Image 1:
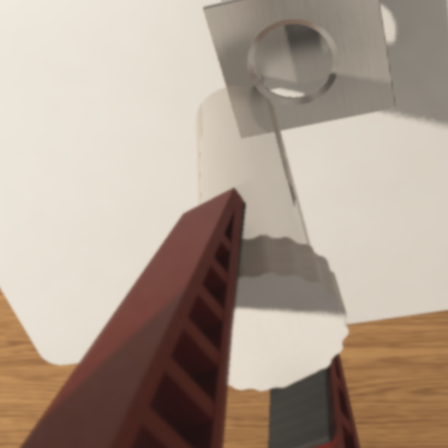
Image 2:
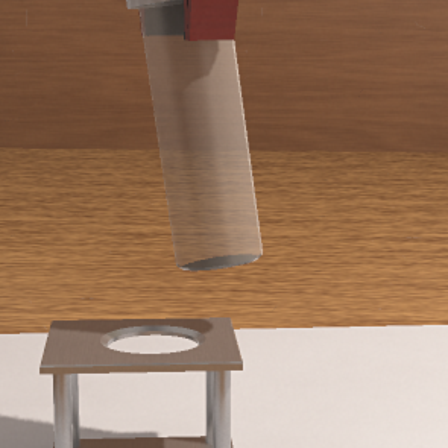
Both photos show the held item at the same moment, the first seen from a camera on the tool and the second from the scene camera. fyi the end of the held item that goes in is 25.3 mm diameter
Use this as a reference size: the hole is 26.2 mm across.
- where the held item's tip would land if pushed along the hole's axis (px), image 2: x=220, y=331
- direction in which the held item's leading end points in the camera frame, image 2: [0.14, 0.98, 0.15]

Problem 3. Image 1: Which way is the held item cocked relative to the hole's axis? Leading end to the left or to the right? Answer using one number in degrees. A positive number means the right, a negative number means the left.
-8.3

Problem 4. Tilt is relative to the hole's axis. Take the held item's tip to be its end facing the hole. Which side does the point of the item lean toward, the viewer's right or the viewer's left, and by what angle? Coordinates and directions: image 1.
The viewer's left, 8.3°
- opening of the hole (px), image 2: x=153, y=339
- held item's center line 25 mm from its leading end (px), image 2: x=208, y=177
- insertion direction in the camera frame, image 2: [0.00, 0.98, 0.20]
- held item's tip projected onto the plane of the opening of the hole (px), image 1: x=240, y=94
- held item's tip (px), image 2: x=220, y=262
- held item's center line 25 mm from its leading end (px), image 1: x=241, y=164
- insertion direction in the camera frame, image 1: [0.07, -0.49, 0.87]

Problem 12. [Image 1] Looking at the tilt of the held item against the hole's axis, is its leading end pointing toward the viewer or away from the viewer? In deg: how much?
1.1° toward

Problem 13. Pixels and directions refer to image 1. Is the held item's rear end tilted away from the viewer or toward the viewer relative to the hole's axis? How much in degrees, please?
1.1° away
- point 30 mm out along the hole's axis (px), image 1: x=293, y=102
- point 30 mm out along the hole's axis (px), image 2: x=151, y=236
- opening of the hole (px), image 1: x=293, y=63

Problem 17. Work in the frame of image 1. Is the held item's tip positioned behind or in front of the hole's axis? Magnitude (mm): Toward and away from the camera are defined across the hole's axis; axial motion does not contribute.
12 mm behind

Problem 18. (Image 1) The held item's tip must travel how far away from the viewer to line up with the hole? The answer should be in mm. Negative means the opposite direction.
-12
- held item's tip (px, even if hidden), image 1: x=235, y=121

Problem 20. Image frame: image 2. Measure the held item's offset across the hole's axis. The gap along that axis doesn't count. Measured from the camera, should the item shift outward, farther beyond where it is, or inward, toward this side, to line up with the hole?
Inward

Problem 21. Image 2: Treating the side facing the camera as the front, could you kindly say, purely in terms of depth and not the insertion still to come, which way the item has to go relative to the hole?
Toward the front
